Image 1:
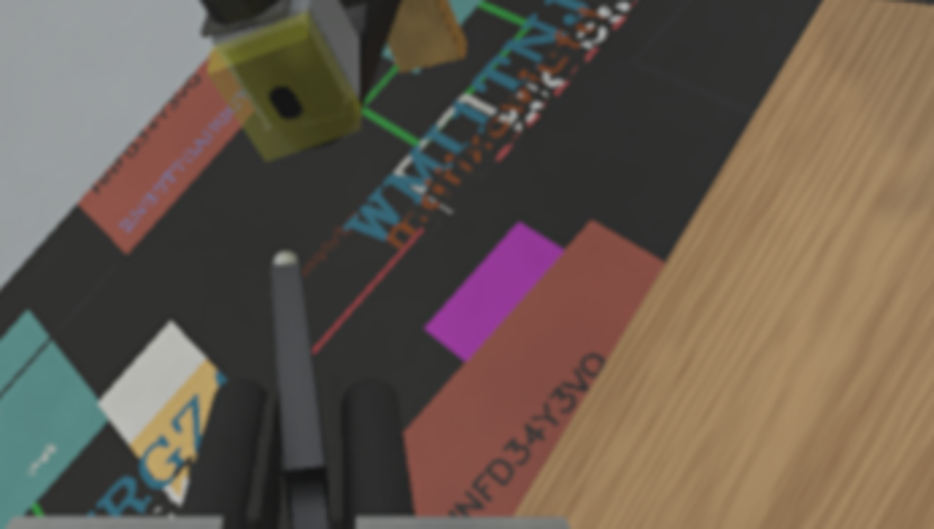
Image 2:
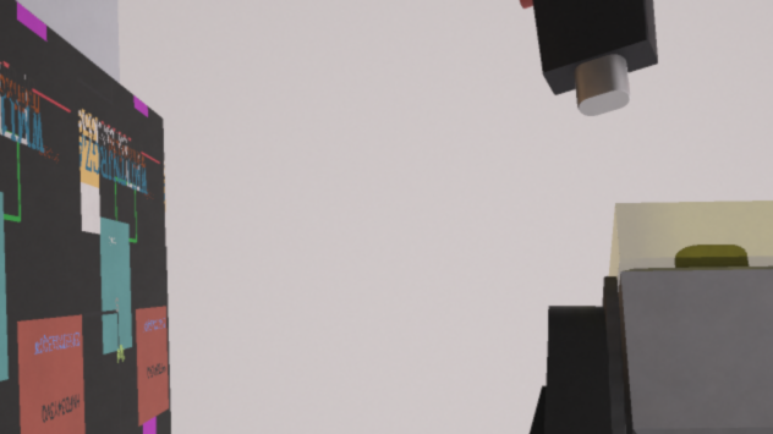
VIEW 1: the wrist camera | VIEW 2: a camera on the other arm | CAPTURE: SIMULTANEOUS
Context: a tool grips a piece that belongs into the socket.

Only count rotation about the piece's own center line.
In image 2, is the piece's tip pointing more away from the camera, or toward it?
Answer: Toward
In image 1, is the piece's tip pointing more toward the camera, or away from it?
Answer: Away
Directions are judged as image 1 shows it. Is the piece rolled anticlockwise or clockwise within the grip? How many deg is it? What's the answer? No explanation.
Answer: 2.4° anticlockwise
